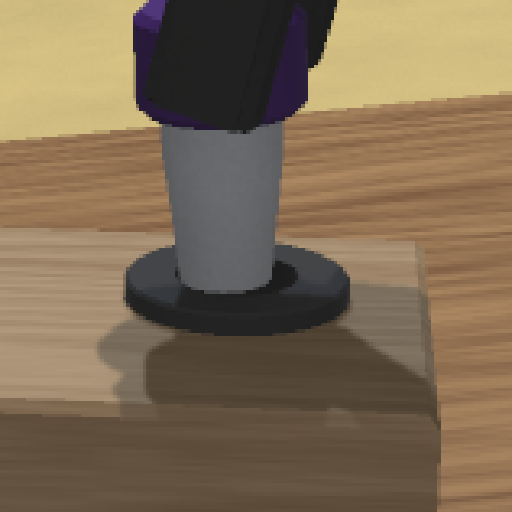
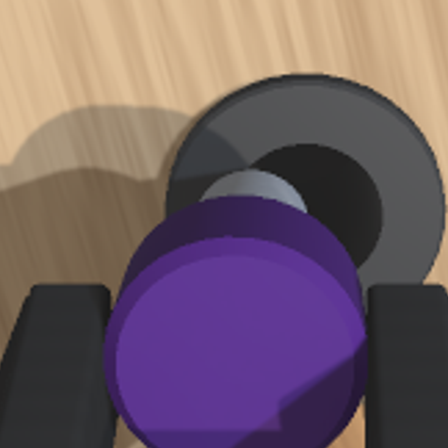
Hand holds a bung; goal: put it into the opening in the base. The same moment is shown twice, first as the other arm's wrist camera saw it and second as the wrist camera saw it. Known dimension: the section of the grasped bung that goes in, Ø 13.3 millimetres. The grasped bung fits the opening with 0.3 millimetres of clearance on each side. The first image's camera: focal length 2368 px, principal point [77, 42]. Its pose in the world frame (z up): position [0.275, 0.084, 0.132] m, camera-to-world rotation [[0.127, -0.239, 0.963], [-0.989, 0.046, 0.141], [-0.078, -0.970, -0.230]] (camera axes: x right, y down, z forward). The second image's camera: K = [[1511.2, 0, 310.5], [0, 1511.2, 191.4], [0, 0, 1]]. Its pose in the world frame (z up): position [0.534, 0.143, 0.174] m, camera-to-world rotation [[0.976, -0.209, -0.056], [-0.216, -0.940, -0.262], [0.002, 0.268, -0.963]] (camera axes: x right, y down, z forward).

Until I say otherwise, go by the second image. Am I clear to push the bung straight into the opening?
No. Swing the bung's back end 2.0° farther from the camera, pivoting on its tip. Shift the bung 4.8 mm right. Then guide it straight in.
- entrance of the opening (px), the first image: [236, 274]
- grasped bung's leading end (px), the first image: [226, 276]
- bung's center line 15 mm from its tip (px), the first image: [222, 144]
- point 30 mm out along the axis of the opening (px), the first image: [240, 11]
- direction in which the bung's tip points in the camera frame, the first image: [0.04, 0.97, 0.25]
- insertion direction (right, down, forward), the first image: [0.00, 0.97, 0.24]
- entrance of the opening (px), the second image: [305, 217]
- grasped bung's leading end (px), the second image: [251, 224]
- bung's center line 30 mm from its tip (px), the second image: [235, 366]
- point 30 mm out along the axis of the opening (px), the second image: [312, 368]
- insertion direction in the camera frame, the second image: [-0.02, -0.34, 0.94]
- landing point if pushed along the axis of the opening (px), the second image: [251, 219]
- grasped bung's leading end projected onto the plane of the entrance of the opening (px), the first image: [225, 288]
